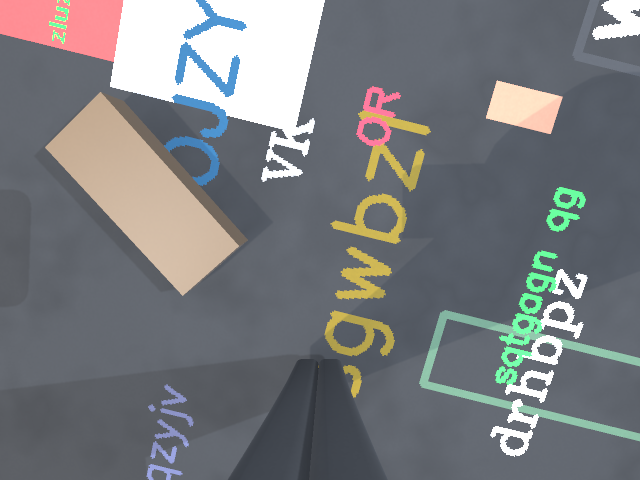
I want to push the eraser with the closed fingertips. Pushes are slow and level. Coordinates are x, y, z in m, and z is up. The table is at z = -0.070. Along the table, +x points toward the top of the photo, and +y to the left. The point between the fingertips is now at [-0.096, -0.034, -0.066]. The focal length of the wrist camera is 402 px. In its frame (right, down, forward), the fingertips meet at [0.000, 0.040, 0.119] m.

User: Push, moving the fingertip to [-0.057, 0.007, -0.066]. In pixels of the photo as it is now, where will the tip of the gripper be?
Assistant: [174, 247]

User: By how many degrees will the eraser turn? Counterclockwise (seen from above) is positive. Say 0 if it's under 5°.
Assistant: -13
